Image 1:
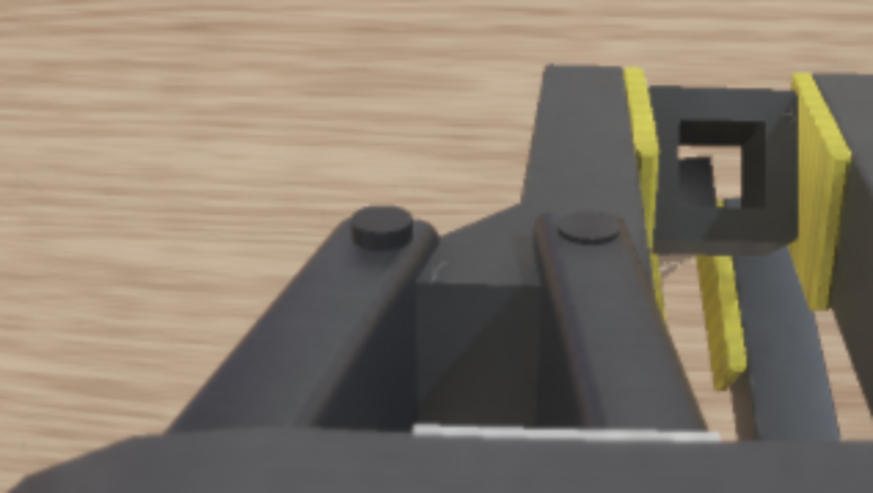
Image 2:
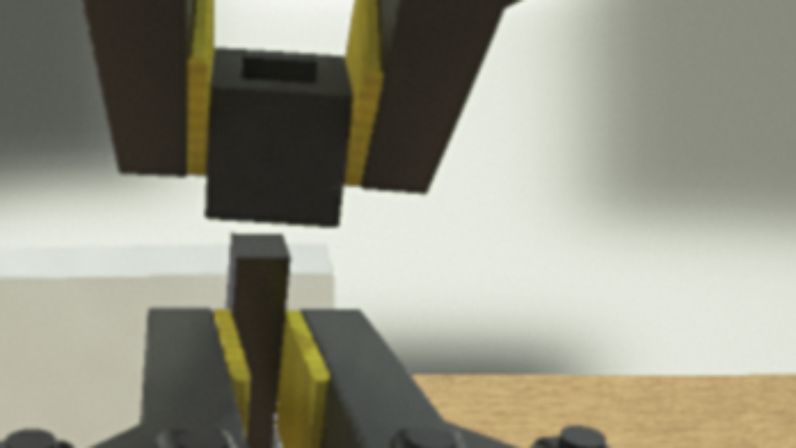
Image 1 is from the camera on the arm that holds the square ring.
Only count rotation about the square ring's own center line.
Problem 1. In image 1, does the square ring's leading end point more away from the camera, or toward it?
Away

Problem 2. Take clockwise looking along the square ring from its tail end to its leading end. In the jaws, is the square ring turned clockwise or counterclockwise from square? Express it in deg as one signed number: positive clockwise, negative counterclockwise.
0

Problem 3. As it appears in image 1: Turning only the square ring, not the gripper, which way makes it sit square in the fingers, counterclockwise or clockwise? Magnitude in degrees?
0°
